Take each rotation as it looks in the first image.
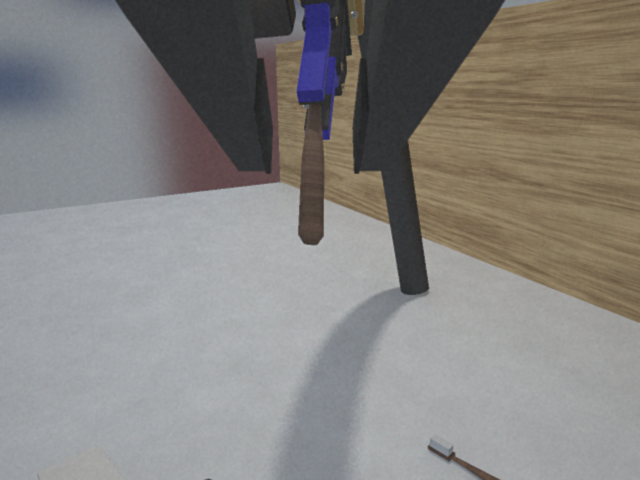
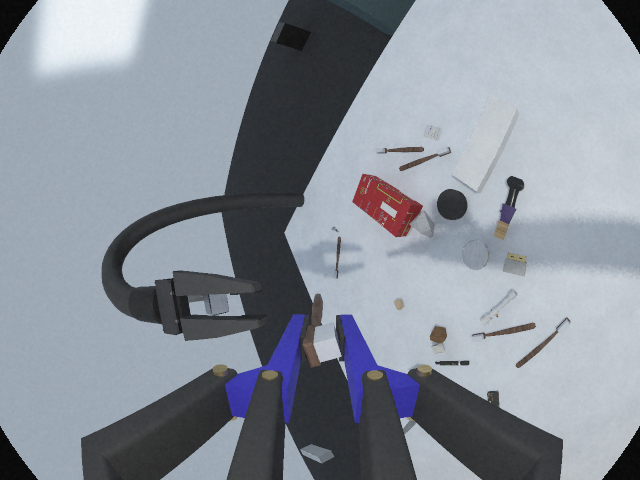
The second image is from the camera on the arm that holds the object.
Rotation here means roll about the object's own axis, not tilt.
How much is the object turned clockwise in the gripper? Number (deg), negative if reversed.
17
